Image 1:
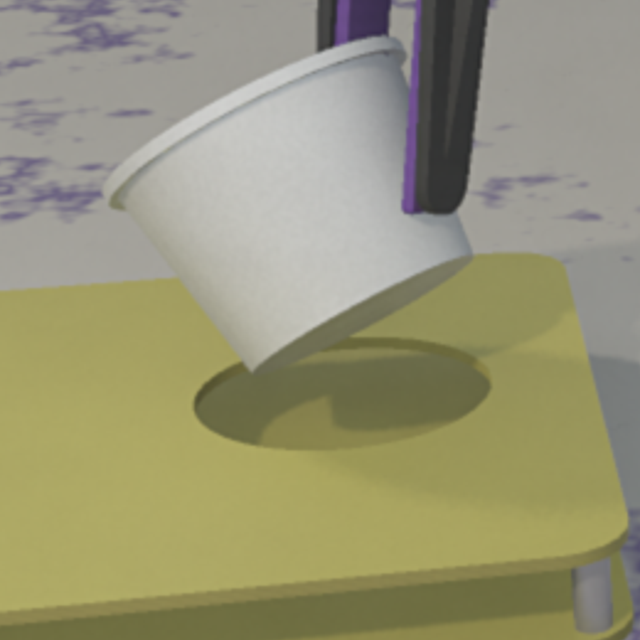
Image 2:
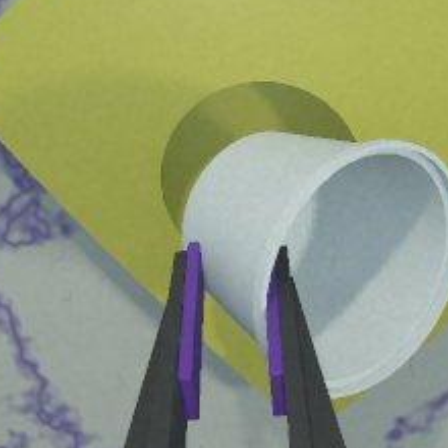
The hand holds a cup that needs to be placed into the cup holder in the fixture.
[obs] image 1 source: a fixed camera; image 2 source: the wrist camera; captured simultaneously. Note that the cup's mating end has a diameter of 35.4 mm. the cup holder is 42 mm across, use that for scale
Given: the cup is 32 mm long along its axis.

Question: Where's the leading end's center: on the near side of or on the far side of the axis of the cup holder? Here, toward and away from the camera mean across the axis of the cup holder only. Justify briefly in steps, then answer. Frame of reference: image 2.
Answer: Image 2: leading end at [258, 218], cup holder at [262, 180]
Image 1: leading end at [364, 314], cup holder at [344, 391]
Let g be the gap along the axis, d the offset away from image 2's camera, and s the offset to the right in image 2
s ≈ -1.1 mm
In image 2 it looks 7.4 mm out along the axis: 0.3 g + 0.95 d + 0.01 s = 7.4
In image 1 it looks 10.6 mm out along the axis: 0.93 g + 0.28 d + 0.25 s = 10.6
Solving: g = 10.3 mm, d = 4.5 mm
So: Far side
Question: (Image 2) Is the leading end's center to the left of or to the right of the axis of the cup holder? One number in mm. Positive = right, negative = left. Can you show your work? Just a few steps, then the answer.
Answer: Leading end at [258, 218], cup holder at [262, 180]
Gap along the axis ≈ 10.4 mm
Pushed straight in, it lands at [258, 201]
Its miss has a component of 5.2 px left
Scale that way ≈ 4.84 px/mm
Offset = 5.2 / 4.84 = 1.1 mm
So: -1.1
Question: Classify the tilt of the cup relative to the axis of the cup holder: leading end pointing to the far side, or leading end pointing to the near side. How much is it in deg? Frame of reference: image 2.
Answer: Near side, 4°
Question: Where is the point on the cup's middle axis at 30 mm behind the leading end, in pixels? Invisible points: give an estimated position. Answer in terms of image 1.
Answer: [261, 131]
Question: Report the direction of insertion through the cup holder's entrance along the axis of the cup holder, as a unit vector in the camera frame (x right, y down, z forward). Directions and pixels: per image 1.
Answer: [0.00, 0.93, 0.37]
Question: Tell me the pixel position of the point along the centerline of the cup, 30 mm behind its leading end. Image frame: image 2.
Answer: [363, 270]
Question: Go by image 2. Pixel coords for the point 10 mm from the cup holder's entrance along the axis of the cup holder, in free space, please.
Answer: [263, 195]
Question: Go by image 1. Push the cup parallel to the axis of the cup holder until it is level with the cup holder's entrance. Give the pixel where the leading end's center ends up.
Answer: [370, 381]
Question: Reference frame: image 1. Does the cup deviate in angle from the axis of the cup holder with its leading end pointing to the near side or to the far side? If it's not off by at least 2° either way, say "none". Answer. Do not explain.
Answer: Near side
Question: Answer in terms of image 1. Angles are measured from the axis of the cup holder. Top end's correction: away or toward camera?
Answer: toward
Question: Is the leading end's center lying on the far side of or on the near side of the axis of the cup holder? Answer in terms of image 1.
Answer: Far side
